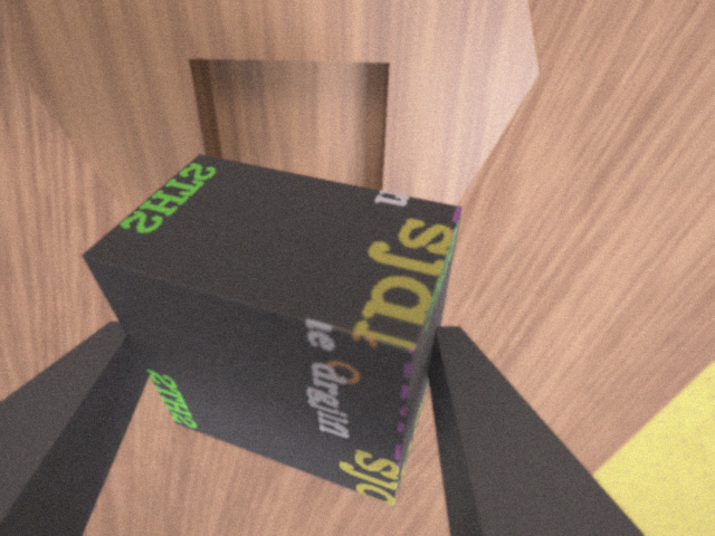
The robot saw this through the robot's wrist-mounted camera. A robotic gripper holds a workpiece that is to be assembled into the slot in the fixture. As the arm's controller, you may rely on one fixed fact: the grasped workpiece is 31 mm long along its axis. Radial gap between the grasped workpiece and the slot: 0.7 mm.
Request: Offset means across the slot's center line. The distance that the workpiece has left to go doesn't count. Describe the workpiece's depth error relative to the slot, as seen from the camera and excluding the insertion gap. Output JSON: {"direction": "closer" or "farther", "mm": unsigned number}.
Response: {"direction": "farther", "mm": 5}
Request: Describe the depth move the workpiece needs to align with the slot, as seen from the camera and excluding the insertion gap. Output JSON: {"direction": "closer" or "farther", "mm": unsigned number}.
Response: {"direction": "closer", "mm": 5}
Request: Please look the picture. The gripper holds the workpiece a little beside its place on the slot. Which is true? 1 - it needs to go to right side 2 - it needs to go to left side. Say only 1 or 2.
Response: 2
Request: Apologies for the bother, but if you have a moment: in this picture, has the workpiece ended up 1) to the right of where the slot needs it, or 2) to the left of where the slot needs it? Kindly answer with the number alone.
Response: 1
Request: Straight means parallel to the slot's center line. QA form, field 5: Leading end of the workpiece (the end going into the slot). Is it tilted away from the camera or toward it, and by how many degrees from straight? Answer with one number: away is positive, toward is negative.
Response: -13°
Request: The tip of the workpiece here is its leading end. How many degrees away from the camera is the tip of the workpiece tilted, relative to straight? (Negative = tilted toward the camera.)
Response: -13°
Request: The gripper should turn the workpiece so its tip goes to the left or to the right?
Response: So the tip goes to the left.
